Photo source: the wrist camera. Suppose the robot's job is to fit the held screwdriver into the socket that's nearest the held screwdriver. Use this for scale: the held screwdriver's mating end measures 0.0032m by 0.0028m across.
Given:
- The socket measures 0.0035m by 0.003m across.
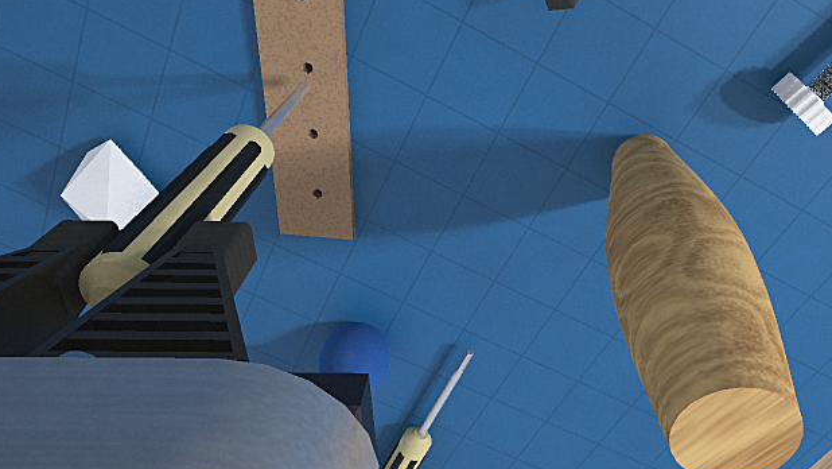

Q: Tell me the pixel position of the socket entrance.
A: (307, 68)

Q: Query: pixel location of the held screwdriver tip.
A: (305, 85)

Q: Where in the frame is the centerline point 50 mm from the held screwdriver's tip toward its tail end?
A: (250, 147)

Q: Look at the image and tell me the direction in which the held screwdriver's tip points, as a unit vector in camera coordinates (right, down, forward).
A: [0.00, -0.49, 0.87]

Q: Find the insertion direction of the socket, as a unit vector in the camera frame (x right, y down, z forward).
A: [0.05, -0.50, 0.86]

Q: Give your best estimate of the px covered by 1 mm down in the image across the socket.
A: 3.3

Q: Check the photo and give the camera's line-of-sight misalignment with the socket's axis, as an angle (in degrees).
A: 24 degrees

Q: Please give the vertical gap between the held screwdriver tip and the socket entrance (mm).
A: 7.1 mm

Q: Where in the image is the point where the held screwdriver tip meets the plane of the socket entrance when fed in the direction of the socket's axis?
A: (312, 78)

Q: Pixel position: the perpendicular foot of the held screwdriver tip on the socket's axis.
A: (300, 74)

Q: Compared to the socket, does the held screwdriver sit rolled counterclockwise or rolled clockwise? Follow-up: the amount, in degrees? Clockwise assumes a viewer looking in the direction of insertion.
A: Unclear from this view: probably between 6 degrees clockwise and 25 degrees counterclockwise. I'd look again from closer, or from another side.

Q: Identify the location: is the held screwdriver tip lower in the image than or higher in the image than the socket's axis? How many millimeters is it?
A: lower, 3.3 mm

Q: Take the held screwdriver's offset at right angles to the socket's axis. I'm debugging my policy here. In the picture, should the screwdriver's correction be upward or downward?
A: Upward

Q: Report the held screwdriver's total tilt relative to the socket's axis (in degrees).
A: 3 degrees
